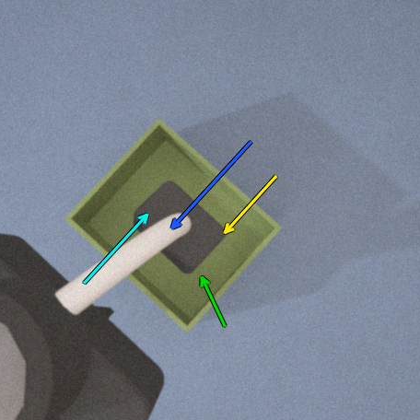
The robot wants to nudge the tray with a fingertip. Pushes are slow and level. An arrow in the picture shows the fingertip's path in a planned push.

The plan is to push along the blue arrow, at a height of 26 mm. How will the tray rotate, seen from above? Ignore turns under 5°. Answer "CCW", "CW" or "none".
none
